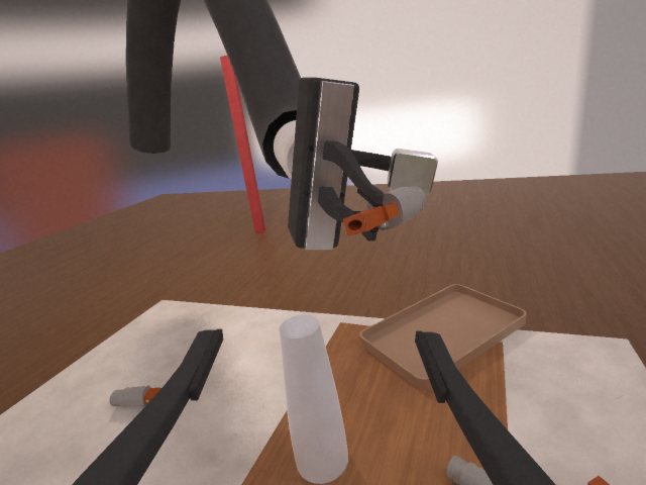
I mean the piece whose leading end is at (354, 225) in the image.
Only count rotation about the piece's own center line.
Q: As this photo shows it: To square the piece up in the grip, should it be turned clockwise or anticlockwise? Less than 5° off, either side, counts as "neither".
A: Clockwise

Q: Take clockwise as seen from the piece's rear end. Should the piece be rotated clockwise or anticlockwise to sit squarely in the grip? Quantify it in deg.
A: Anticlockwise, 30°

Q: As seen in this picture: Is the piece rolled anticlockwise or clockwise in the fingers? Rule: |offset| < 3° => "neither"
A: Anticlockwise

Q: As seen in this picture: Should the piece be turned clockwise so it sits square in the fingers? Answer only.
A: Yes
